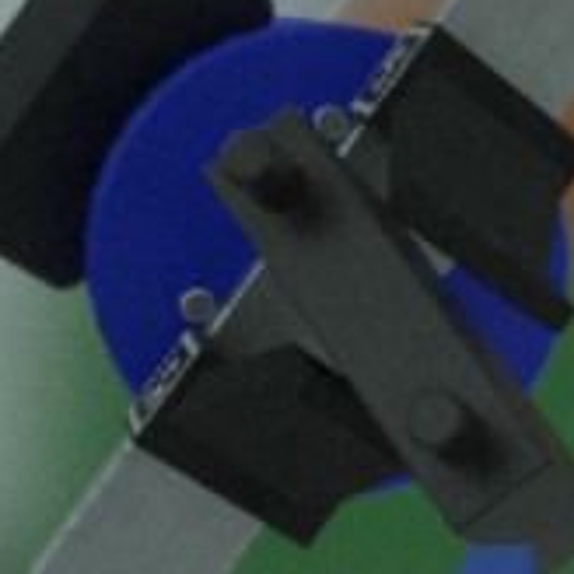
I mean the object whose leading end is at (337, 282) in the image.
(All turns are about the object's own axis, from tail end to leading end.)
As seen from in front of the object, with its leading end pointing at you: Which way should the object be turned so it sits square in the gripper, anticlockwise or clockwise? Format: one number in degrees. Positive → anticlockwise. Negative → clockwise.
17
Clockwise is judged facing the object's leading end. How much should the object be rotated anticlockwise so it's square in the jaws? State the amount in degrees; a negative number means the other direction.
17
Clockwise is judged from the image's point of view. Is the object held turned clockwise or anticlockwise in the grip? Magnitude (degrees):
17° clockwise
